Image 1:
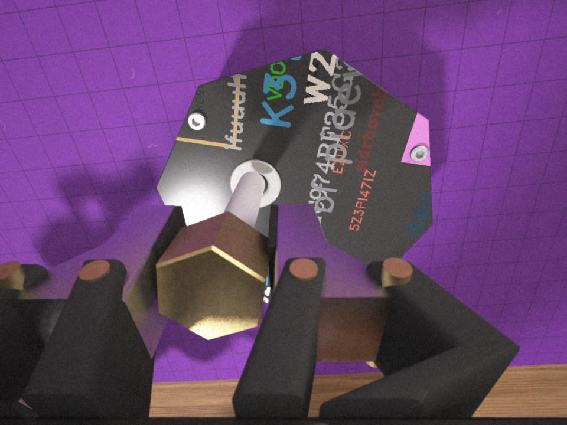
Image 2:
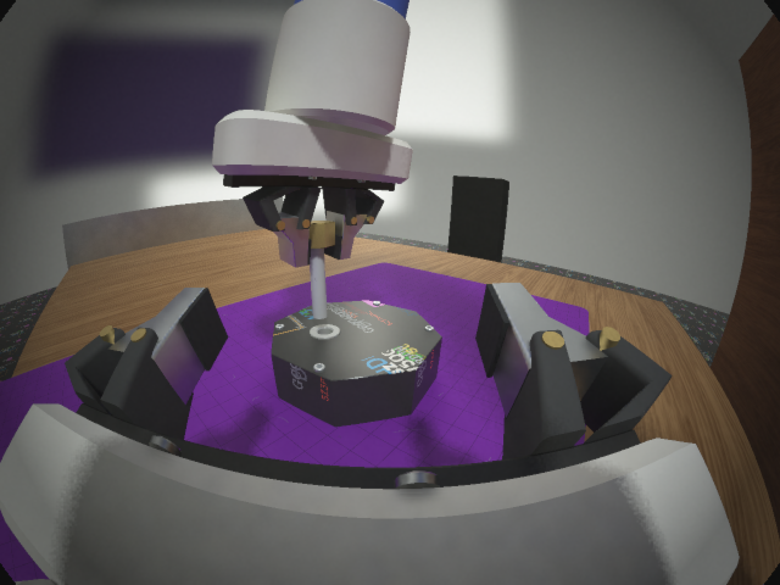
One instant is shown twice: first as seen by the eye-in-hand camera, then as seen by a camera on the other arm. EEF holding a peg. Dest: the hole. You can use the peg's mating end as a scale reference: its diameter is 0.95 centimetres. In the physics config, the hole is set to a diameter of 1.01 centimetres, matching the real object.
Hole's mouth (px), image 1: [255, 185]
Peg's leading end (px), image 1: [252, 183]
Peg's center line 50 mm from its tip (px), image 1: [221, 265]
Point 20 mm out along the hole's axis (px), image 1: [249, 208]
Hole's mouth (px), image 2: [324, 330]
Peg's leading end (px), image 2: [320, 316]
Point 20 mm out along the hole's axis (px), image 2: [323, 301]
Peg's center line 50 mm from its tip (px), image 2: [316, 239]
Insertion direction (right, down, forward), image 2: [-0.05, 0.95, 0.32]
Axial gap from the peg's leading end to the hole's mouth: 0.009 m
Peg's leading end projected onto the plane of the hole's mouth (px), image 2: [320, 328]
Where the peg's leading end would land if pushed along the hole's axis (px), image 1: [254, 175]
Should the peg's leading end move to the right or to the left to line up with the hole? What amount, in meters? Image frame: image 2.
Right, 0.002 m
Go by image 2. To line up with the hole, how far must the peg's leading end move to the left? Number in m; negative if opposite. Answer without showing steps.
-0.002
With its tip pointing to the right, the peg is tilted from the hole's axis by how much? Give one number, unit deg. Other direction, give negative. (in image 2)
+2
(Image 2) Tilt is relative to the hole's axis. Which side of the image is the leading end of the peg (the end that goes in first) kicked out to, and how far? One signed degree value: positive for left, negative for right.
-2°
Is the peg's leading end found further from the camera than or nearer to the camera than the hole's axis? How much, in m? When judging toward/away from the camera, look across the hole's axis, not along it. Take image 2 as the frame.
Further, 0.003 m
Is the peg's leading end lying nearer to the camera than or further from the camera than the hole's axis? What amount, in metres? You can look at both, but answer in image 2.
Further, 0.003 m
